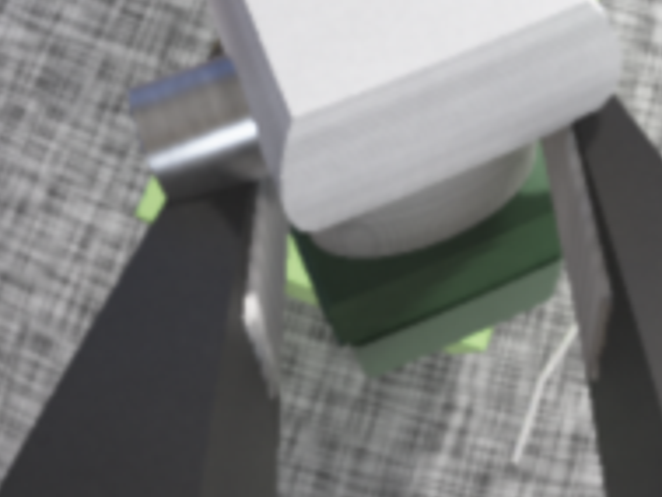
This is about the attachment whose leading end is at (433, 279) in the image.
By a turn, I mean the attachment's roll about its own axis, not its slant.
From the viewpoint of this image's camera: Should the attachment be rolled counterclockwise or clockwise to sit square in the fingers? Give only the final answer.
clockwise
